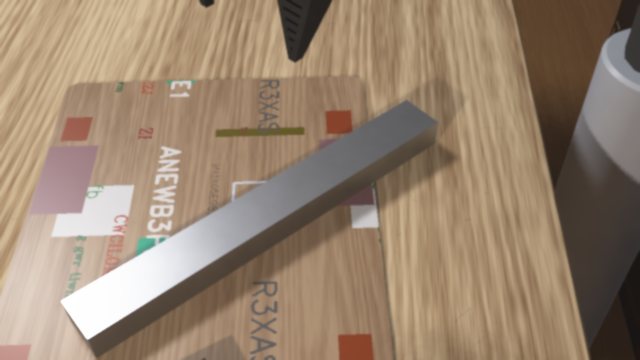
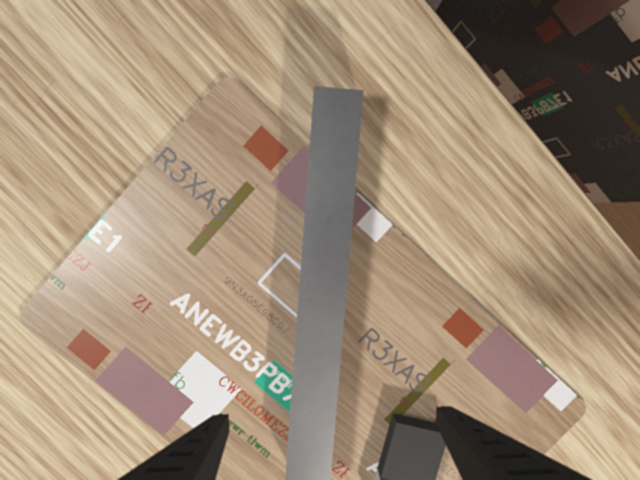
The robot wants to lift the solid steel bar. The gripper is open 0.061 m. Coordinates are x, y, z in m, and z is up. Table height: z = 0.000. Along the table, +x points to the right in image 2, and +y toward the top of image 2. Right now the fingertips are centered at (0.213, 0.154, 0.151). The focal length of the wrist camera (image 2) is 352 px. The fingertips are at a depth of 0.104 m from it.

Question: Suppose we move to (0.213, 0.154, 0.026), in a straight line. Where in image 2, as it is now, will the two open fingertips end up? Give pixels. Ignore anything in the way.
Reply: (274, 304) and (368, 302)

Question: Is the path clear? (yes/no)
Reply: yes

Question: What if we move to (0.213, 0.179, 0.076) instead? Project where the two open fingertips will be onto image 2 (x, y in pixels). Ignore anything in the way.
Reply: (263, 282) and (384, 279)

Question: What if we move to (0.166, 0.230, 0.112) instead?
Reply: (124, 172) and (284, 168)
